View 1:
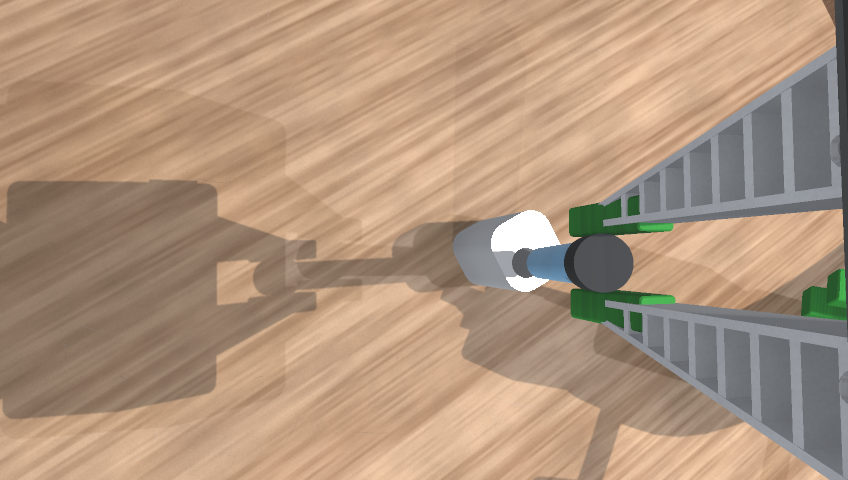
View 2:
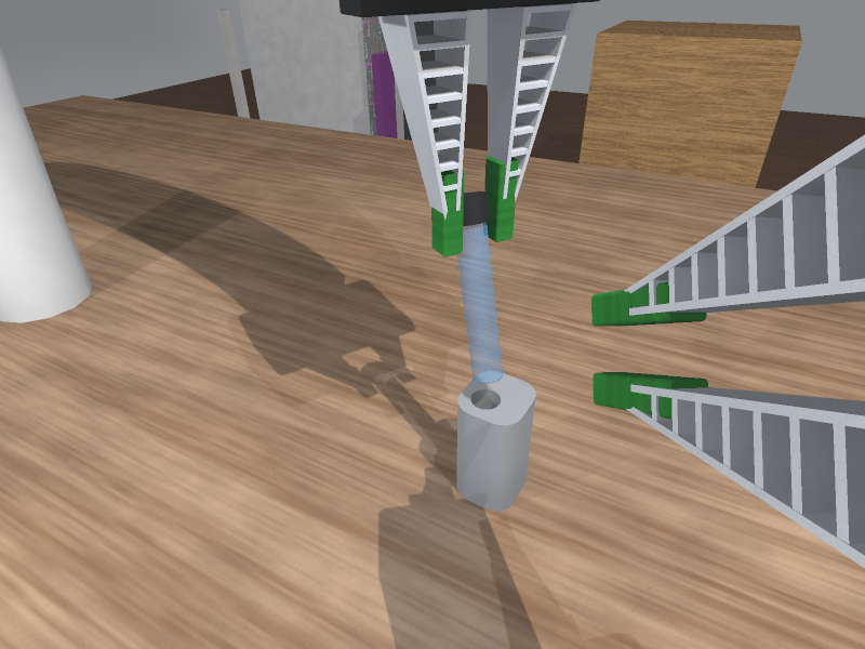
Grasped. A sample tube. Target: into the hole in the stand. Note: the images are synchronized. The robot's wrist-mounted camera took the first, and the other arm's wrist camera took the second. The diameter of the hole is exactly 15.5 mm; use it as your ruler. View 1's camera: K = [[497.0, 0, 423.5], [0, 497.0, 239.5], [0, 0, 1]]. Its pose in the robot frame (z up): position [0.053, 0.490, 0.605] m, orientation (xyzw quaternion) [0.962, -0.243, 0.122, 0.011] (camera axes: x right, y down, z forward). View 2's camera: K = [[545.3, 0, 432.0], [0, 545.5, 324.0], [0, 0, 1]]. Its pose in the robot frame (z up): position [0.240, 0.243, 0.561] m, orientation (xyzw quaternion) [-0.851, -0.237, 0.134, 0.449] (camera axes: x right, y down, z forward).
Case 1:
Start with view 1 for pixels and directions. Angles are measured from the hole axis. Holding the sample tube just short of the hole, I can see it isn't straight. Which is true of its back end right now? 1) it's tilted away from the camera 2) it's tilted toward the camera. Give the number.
2
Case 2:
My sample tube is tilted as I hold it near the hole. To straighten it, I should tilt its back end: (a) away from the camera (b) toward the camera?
a
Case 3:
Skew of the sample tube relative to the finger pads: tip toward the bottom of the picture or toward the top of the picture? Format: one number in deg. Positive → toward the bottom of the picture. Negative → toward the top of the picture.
+0.6
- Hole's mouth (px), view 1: (526, 262)
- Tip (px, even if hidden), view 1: (541, 263)
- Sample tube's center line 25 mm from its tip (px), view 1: (553, 263)
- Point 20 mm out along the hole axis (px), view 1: (544, 263)
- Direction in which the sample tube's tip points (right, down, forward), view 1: [0.03, 0.05, 1.00]
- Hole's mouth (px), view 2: (485, 399)
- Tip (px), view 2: (488, 377)
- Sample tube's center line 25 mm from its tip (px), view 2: (482, 331)
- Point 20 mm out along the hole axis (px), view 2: (487, 368)
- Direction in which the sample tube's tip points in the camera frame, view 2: [0.14, 0.93, 0.34]
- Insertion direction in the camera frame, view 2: [0.02, 0.83, 0.56]
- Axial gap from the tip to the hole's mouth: 15 mm
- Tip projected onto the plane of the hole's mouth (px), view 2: (486, 400)
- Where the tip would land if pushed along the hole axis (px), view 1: (527, 262)
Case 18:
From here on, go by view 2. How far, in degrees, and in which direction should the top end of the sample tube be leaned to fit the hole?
8.8° to the right
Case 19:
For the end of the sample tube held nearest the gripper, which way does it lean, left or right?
left
